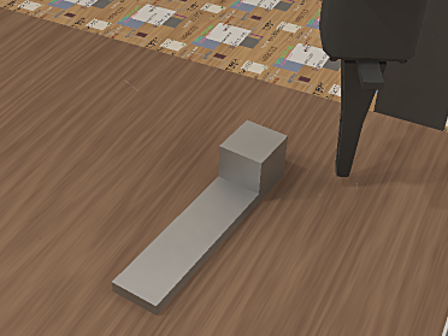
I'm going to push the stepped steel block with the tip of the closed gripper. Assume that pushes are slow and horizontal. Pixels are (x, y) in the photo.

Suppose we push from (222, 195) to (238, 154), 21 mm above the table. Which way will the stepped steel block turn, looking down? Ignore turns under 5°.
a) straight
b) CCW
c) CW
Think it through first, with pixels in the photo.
In the photo, it goes mostly up.
The center of mass is at (226, 193). Projected to the push's height, it's at (226, 185).
The push's line passes through the center of mass.
Pushing up, through the center of mass, slides it with almost no turn.
Answer: a
